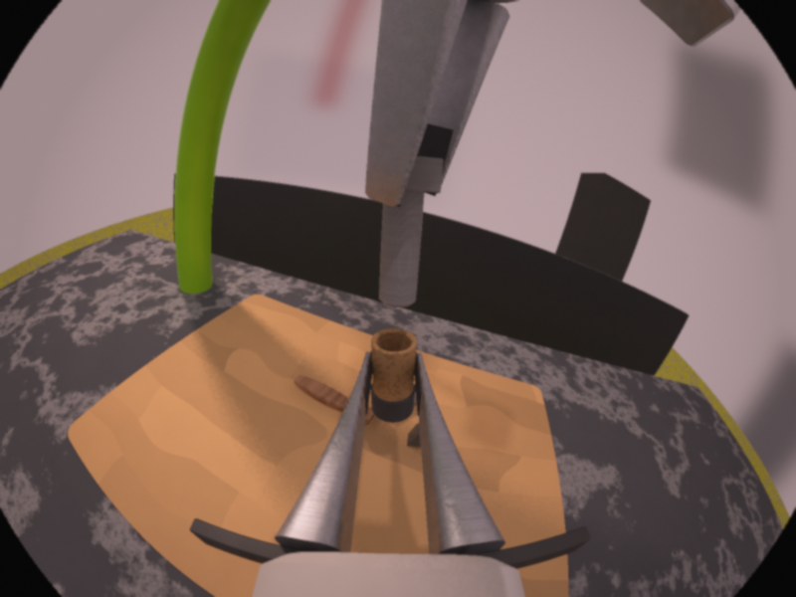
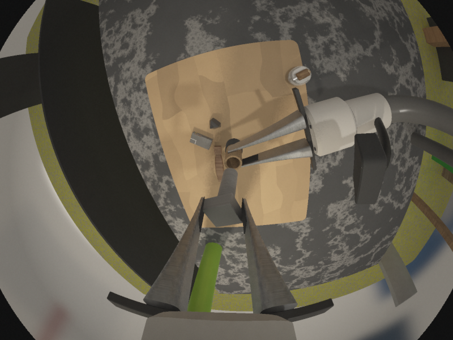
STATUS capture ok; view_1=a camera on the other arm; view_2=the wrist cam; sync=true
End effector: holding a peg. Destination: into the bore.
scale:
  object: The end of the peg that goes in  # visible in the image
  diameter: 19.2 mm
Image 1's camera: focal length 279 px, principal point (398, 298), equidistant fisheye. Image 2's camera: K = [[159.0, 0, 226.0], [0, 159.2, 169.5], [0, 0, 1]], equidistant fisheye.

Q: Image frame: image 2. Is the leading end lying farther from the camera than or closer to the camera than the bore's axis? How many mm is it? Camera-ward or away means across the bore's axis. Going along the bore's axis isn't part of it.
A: 0.0 mm
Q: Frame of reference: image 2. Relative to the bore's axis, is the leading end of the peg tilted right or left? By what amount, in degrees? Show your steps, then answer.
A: Leading end at (230, 173)
50 mm back along its center line: (225, 201)
If it were straight, that would be at (228, 201)
The difference has a component of 3.3 px left
At about 0.94 px/mm, that's 3.3 / 0.94 = 3.5 mm
Its tail end leans asin(3.5 / 50) = 4° that way, so its leading end points right
So: right, 4 deg
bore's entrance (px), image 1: (393, 340)
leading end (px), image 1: (397, 301)
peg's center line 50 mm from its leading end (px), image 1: (403, 204)
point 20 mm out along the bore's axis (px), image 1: (394, 308)
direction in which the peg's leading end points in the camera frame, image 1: [-0.06, 0.92, 0.38]
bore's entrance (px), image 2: (233, 163)
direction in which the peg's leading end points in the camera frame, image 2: [0.13, -0.58, 0.80]
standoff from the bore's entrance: 23.0 mm
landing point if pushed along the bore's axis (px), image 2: (231, 163)
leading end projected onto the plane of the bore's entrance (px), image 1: (396, 337)
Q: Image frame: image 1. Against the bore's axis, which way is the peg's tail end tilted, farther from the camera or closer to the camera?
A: farther
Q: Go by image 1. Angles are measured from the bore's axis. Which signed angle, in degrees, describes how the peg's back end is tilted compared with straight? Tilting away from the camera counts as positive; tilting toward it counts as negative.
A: +4°
